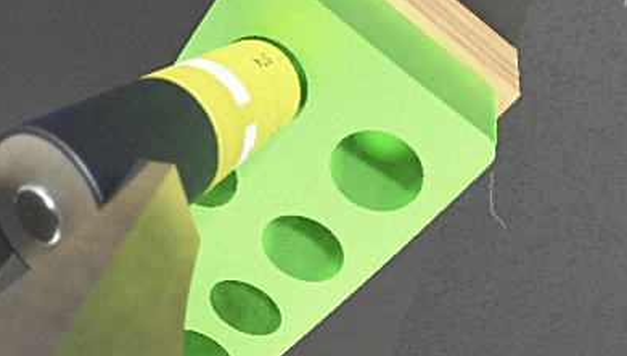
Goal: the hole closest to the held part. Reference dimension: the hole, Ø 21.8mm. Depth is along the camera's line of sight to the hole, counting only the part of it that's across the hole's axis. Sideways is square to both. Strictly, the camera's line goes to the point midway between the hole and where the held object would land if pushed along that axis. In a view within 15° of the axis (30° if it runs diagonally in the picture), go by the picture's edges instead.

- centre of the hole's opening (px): (261, 82)

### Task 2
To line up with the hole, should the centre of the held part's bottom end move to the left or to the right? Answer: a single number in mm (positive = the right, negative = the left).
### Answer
0
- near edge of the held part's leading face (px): (285, 55)
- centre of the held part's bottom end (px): (255, 87)

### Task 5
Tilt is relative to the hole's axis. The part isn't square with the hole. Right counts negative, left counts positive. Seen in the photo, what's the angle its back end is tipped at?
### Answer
8°
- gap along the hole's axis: 3 mm
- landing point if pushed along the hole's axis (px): (260, 82)

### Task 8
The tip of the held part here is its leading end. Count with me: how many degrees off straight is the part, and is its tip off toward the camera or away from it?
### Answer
8 degrees, away from the camera.

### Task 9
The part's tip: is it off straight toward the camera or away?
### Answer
Away, by 8°.
